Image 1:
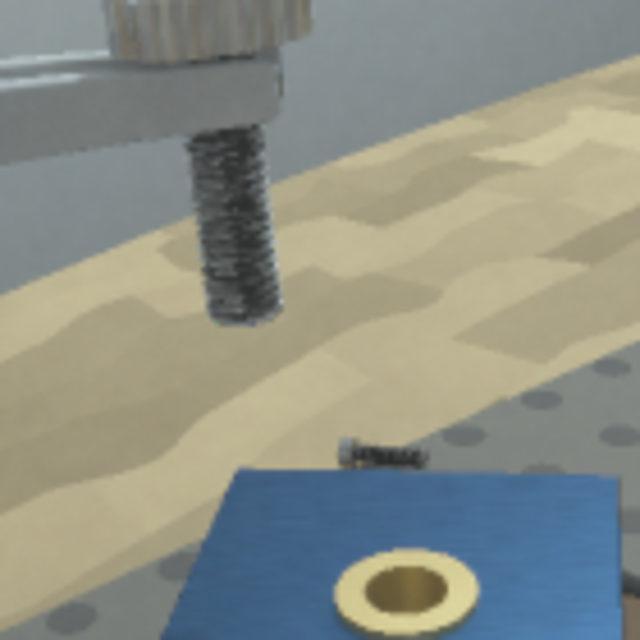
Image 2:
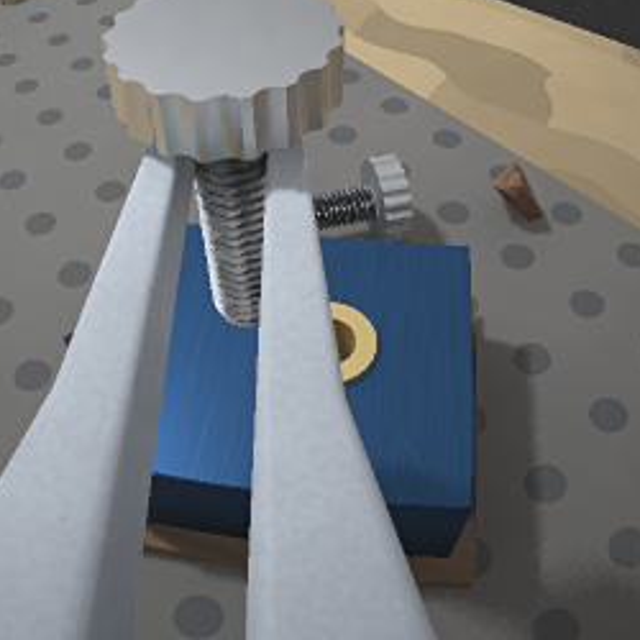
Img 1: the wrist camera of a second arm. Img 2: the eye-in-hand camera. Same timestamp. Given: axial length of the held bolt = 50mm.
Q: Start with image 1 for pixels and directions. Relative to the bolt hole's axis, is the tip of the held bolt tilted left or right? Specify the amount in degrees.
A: 0°
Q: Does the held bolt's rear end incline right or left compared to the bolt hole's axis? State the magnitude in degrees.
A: 0°
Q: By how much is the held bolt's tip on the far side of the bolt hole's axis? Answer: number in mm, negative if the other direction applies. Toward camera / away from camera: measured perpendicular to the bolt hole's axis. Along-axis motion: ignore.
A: 14
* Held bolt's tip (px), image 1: (245, 313)
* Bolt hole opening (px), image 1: (406, 589)
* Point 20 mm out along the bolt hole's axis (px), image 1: (400, 480)
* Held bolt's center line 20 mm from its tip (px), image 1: (230, 187)
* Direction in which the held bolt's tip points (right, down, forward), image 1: [0.10, 0.83, 0.55]
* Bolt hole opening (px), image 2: (325, 341)
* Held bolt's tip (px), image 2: (251, 299)
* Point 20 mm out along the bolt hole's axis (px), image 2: (326, 285)
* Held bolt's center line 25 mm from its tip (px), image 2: (238, 187)
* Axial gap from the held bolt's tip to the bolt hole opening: 43 mm
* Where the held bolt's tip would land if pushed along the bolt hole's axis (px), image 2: (264, 426)
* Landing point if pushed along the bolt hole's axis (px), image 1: (274, 551)
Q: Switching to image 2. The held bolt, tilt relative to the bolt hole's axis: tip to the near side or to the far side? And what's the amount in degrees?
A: 0°
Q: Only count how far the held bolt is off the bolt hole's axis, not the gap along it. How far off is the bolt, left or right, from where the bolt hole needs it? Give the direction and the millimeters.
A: 14 mm left
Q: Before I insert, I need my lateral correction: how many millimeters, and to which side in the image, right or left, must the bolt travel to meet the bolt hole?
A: 14 mm, right
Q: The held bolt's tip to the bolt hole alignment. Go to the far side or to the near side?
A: Far side
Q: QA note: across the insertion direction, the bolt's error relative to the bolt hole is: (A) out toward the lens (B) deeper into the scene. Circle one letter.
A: A
